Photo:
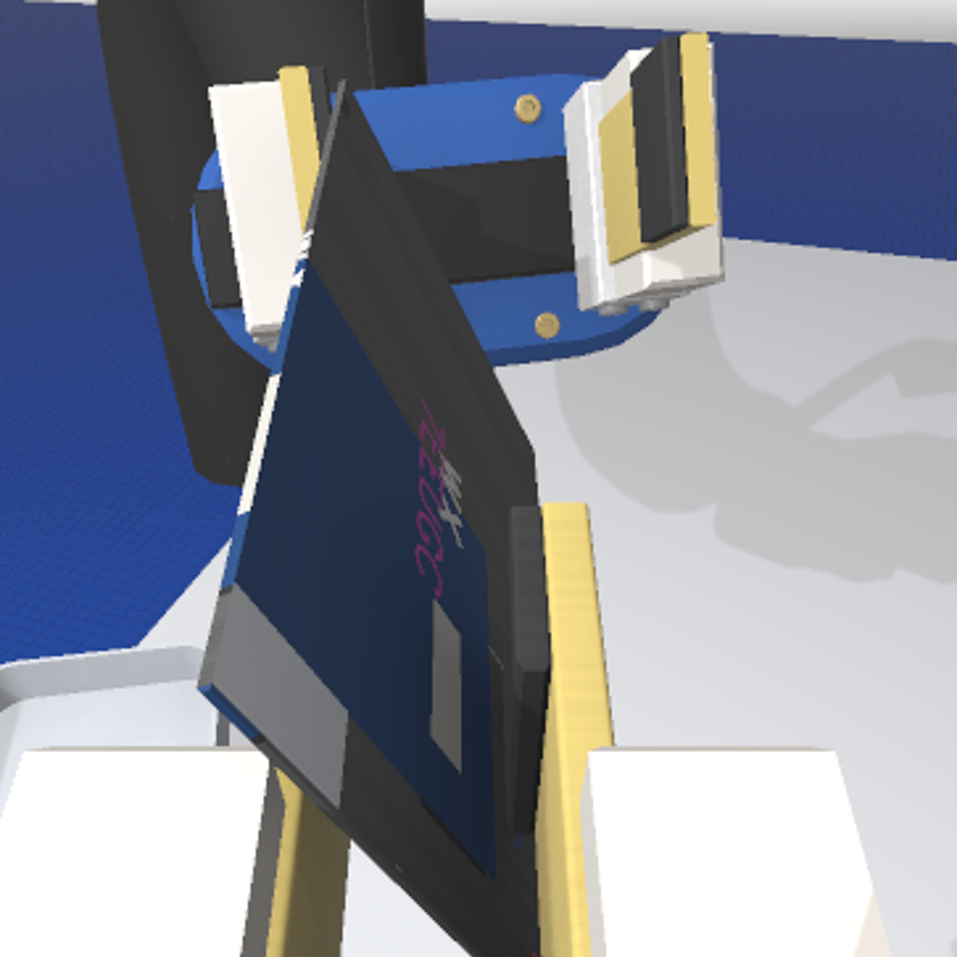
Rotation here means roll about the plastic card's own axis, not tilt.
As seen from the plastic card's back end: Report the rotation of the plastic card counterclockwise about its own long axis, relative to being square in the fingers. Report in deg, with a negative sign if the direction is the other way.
+24.7
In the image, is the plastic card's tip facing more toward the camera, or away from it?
away
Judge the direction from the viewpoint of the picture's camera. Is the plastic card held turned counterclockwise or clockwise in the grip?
counterclockwise
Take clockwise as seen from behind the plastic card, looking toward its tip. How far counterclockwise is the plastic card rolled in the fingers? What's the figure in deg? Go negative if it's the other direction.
+24.7
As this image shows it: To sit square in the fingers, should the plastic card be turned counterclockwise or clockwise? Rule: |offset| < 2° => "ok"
clockwise
